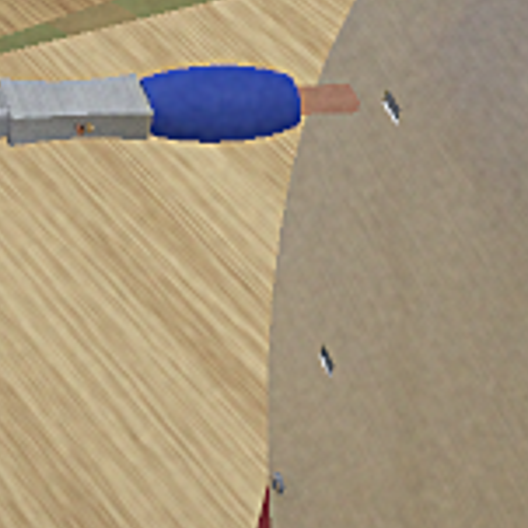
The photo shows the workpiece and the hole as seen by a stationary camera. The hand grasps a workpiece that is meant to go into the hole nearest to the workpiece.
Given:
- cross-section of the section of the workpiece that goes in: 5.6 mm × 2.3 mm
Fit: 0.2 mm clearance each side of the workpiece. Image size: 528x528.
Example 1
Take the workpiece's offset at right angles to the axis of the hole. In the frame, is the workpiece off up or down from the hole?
up
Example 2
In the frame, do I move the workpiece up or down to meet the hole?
down
